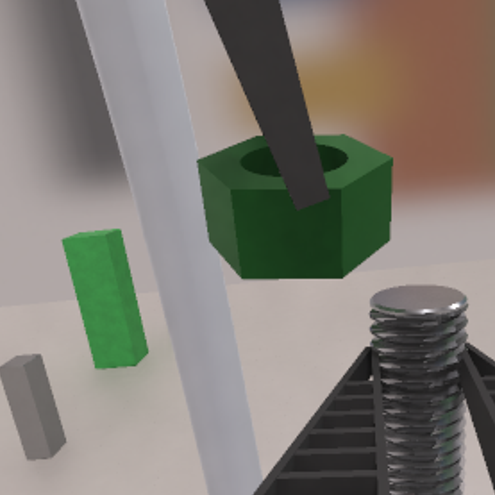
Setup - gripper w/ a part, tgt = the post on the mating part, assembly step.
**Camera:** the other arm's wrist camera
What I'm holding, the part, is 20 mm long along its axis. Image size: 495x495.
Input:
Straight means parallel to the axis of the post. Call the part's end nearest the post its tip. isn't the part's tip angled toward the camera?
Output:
no
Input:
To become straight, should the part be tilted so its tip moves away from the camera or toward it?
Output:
It should be tilted so its tip moves toward the camera.
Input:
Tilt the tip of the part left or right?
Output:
Right
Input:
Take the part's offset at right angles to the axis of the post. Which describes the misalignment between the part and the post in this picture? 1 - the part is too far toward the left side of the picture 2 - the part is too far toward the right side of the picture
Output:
1
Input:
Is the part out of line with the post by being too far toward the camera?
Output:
No
